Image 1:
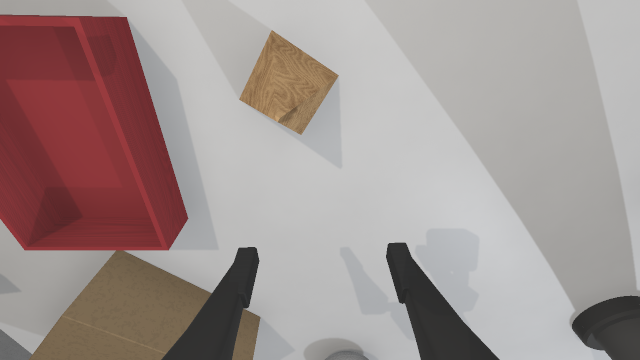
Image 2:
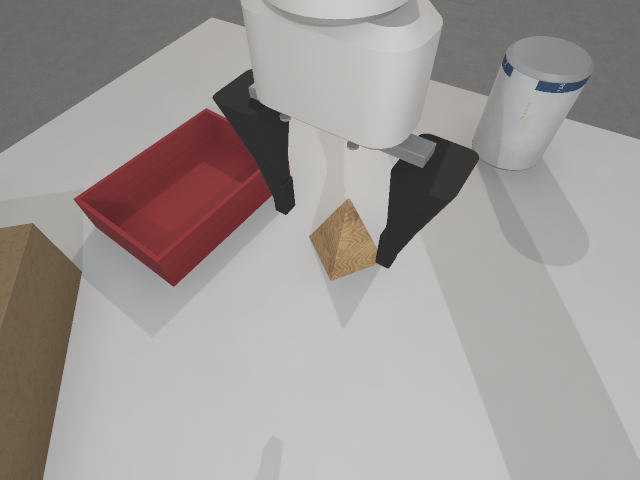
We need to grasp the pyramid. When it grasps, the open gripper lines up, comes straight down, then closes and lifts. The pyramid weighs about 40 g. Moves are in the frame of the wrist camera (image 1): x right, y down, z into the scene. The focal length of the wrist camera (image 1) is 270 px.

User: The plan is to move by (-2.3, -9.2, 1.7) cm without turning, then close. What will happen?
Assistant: It slips out as the fingers close.
